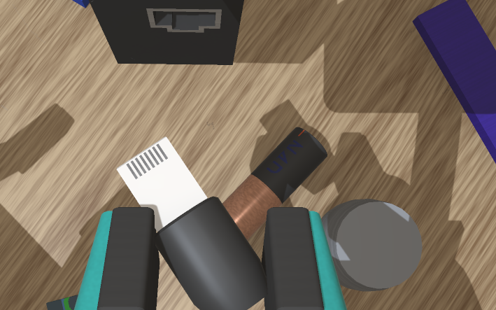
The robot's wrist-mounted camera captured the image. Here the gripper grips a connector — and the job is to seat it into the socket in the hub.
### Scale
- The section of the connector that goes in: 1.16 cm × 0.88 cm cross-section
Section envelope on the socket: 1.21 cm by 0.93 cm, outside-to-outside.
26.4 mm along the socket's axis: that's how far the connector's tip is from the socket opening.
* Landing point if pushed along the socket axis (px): [145, 28]

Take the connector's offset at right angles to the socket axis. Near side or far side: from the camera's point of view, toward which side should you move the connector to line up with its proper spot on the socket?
Near side

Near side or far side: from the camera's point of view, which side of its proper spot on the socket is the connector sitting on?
Far side
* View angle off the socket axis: 67°
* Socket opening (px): [184, 18]
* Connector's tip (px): [143, 155]

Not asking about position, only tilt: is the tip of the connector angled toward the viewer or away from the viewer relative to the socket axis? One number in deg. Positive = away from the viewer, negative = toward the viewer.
5

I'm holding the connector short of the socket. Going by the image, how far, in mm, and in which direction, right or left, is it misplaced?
8 mm, left

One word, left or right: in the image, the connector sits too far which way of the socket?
left

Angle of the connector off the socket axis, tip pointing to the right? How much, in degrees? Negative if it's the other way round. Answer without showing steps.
-34
